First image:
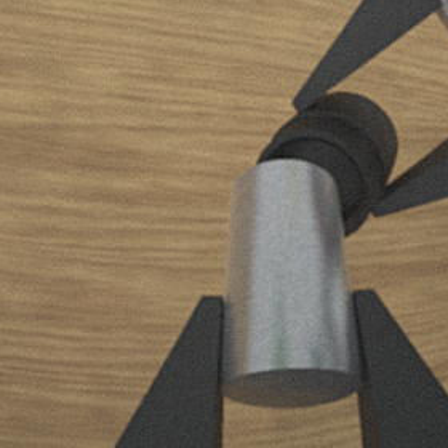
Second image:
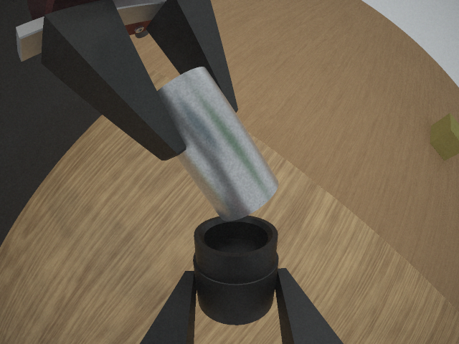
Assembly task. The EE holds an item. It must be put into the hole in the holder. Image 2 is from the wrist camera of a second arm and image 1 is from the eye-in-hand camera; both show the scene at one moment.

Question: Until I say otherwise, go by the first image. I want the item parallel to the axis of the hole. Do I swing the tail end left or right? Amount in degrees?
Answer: Left, 21°

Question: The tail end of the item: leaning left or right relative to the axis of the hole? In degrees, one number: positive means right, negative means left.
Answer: 21

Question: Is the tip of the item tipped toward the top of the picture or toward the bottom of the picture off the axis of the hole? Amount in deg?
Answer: Up, 24°

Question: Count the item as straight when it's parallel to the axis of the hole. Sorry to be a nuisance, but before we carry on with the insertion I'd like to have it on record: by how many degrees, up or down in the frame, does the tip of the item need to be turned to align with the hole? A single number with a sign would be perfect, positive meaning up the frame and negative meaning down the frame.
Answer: -24°

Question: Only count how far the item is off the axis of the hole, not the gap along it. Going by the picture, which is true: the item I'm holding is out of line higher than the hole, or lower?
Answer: higher

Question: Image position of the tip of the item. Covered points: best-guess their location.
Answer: (284, 196)

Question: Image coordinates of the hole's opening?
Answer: (311, 189)

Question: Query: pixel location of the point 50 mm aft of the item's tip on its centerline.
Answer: (291, 375)

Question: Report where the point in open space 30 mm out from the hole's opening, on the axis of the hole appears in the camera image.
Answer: (275, 236)

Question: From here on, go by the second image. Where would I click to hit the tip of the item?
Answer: (248, 197)

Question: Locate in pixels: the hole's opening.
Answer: (235, 232)

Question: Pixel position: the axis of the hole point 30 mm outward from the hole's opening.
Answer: (235, 167)

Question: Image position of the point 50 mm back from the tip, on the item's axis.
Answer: (179, 96)

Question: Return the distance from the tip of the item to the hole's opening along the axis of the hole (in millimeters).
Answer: 17 mm

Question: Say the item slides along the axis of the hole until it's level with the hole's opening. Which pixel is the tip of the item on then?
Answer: (247, 232)

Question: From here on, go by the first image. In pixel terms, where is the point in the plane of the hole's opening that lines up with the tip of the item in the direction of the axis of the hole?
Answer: (303, 173)
